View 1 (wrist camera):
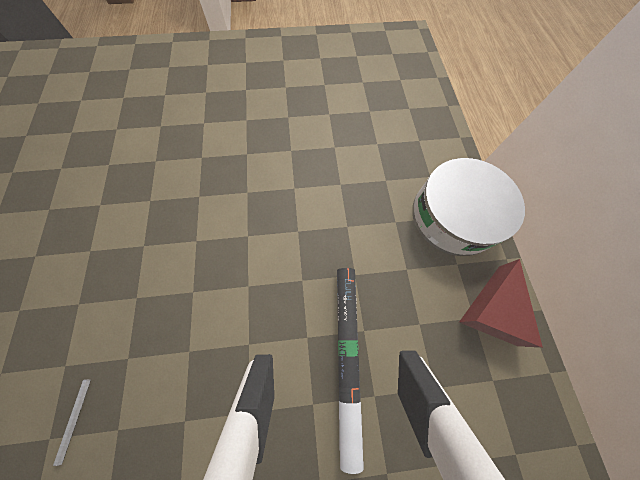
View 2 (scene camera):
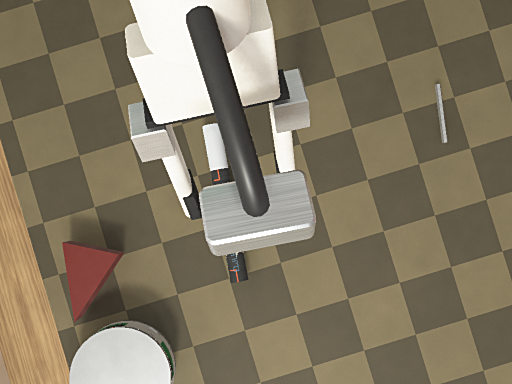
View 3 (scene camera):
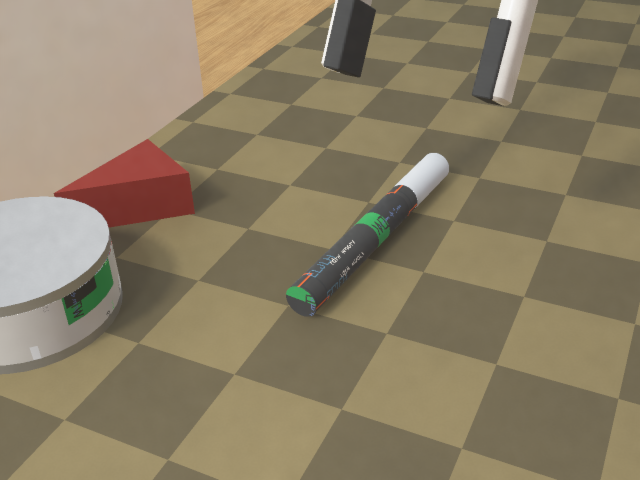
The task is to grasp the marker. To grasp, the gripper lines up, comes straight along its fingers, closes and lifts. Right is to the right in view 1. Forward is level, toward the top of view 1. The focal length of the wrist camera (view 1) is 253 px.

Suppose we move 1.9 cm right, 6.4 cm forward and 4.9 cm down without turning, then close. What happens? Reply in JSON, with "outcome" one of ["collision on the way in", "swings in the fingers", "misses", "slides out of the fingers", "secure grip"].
{"outcome": "misses"}
